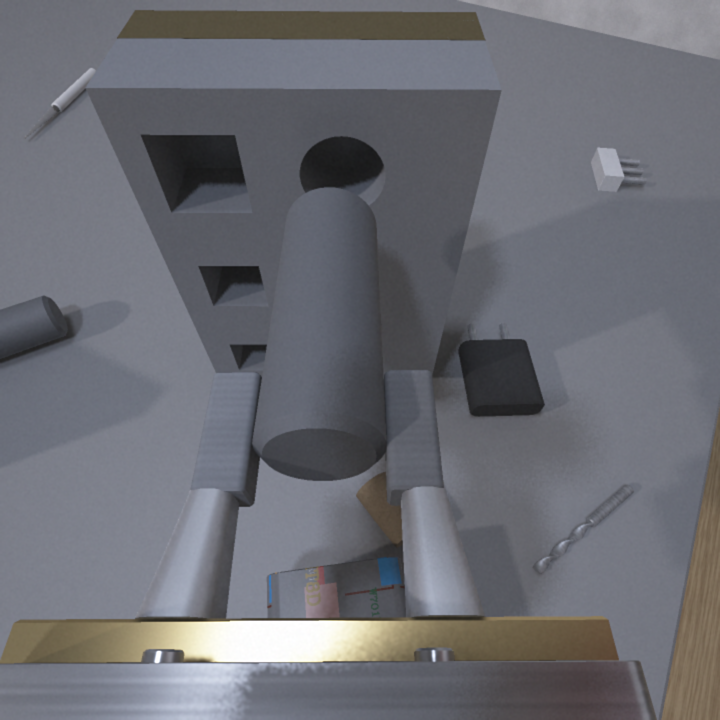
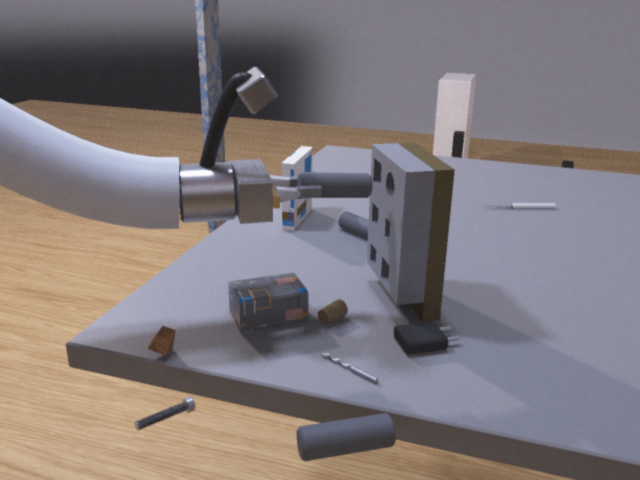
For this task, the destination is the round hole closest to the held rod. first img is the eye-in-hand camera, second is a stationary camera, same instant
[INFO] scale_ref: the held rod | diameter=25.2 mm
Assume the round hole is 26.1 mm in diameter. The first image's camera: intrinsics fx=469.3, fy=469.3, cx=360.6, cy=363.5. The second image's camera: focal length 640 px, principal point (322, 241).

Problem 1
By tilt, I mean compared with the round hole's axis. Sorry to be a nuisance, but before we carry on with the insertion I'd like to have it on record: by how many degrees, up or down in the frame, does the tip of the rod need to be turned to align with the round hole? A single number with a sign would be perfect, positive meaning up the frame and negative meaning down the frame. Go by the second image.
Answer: +4°
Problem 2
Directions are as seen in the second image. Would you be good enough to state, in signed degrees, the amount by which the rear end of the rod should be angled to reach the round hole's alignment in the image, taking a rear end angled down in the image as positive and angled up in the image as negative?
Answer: +4°
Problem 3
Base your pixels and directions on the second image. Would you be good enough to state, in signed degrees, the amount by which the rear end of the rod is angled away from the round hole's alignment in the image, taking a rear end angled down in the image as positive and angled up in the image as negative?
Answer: -4°
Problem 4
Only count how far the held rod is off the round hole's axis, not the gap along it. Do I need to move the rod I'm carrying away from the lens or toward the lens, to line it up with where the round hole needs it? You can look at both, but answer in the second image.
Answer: I need to move it toward the lens.
